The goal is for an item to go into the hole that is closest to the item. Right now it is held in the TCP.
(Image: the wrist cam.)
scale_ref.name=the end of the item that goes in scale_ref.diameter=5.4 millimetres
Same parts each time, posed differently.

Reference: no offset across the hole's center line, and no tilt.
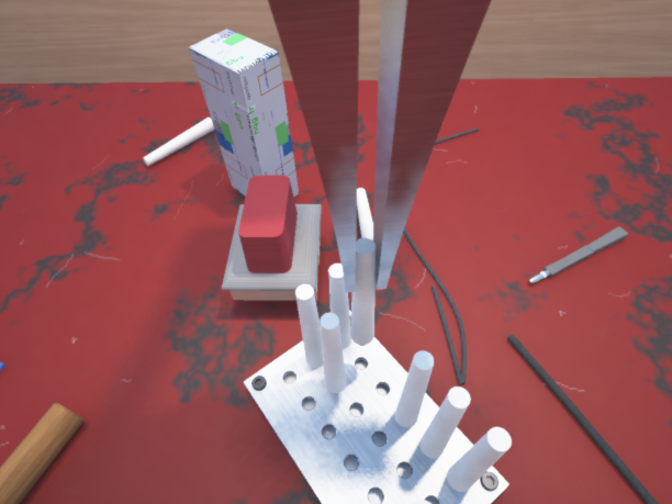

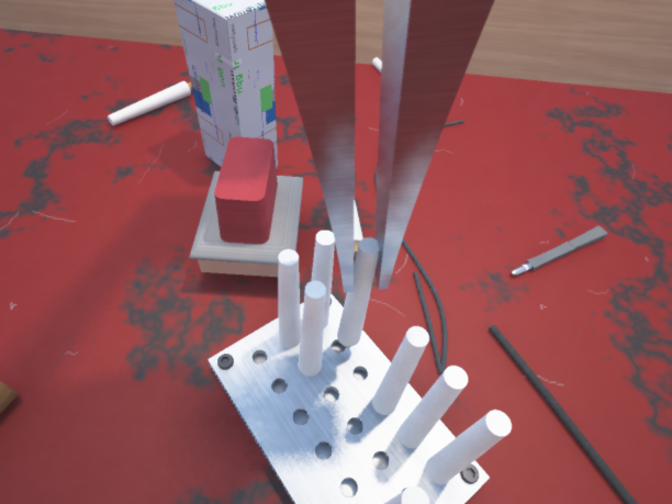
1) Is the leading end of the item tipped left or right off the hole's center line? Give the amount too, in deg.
0°

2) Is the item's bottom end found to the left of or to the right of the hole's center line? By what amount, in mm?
3.5 mm right

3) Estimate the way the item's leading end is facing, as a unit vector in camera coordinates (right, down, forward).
[-0.07, 0.62, 0.78]

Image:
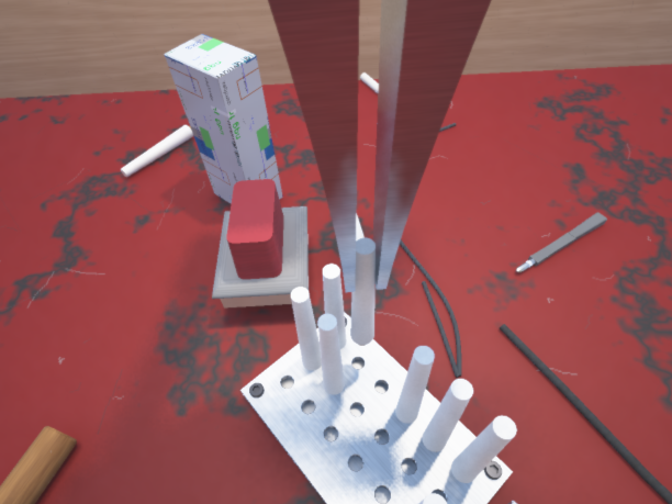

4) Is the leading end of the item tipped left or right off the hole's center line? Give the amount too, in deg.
0°

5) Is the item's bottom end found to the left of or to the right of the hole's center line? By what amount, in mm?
1.5 mm right

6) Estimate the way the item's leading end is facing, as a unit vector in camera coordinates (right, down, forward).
[0.05, 0.61, 0.79]
